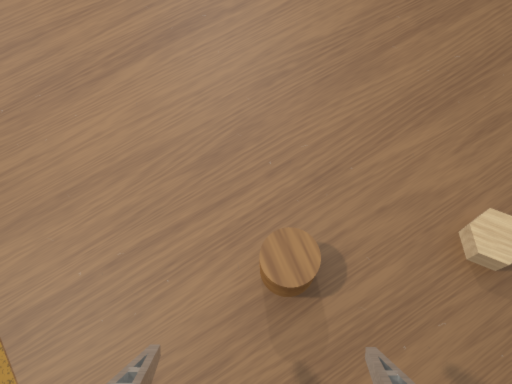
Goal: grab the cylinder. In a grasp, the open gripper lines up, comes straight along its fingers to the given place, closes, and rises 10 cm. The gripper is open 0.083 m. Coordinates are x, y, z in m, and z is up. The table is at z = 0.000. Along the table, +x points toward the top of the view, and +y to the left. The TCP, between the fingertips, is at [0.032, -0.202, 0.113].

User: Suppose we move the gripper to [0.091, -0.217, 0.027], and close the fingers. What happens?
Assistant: It's held firmly, and lifts cleanly.
